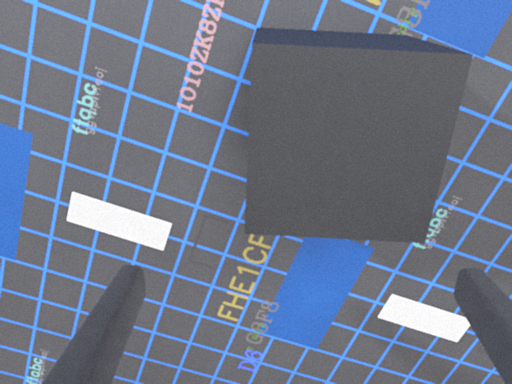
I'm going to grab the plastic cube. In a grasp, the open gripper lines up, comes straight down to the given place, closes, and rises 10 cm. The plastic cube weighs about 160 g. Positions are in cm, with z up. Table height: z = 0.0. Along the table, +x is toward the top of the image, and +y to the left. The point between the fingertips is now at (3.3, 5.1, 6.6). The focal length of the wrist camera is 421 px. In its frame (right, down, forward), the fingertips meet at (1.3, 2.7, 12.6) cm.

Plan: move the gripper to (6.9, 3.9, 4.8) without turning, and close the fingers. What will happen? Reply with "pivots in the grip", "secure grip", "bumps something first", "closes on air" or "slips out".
secure grip

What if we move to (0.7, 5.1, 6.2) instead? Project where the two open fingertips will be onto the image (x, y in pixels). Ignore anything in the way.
(157, 334) and (434, 337)

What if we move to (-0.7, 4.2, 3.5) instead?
(198, 313) and (427, 315)

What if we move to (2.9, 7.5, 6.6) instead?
(69, 289) and (374, 291)
